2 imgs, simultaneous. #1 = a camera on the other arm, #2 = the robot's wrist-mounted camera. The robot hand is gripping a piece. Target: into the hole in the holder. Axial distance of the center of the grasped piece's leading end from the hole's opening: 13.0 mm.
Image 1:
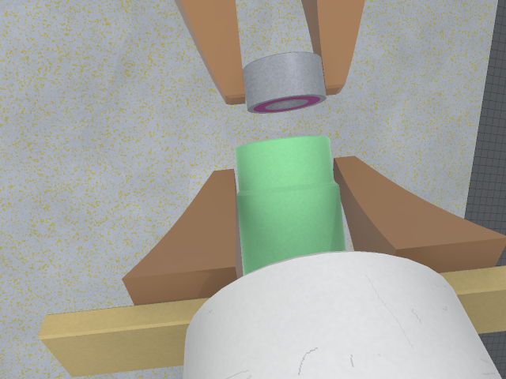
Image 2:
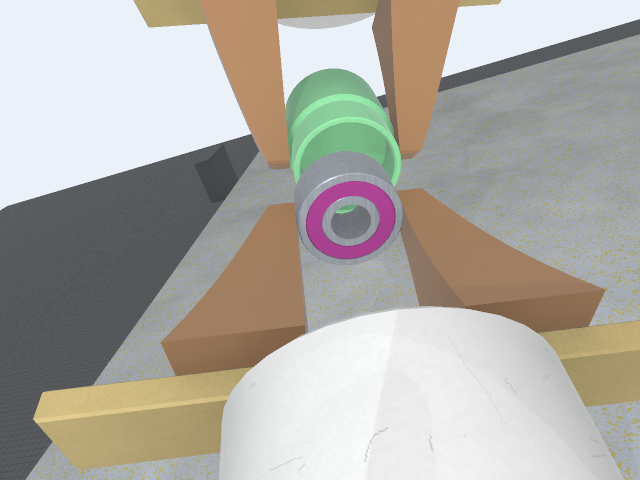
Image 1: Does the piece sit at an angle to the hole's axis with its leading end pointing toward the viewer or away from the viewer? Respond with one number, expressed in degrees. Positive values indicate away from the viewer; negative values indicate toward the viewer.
1
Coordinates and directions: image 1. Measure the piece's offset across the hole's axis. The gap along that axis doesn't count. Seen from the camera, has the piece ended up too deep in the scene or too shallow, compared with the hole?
Too deep
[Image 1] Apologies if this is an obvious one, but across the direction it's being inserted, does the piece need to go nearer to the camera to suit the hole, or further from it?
nearer
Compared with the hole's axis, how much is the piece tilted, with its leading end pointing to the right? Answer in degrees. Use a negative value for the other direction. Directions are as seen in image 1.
2
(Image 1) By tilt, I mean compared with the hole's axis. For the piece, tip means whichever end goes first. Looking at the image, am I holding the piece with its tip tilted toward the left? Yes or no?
No
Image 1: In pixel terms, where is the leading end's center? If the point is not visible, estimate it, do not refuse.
(286,104)
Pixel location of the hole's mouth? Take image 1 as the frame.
(281,143)
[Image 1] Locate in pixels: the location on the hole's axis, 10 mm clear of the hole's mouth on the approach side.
(278,113)
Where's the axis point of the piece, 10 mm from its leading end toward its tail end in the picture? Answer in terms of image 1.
(282,75)
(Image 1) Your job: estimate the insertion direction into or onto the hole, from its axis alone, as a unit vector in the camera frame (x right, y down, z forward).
[0.11, 0.99, 0.01]
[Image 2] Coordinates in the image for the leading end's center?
(342,197)
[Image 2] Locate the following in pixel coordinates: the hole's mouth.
(348,169)
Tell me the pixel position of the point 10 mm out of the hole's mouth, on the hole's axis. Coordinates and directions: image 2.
(353,185)
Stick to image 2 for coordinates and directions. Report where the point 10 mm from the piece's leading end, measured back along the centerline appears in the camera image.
(348,215)
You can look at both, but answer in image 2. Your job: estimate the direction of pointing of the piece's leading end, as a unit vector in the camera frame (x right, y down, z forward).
[-0.11, -0.54, 0.83]
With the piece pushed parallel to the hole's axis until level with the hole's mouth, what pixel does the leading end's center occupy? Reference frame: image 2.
(337,176)
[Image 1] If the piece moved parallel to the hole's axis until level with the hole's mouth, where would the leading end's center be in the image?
(290,142)
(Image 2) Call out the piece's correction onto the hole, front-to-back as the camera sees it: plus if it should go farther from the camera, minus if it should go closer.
-1.0 mm
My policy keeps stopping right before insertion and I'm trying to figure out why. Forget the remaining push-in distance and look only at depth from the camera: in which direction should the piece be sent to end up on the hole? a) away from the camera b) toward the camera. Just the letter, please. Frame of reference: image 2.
b
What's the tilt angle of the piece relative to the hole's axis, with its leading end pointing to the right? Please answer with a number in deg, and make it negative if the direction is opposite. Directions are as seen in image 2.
-2
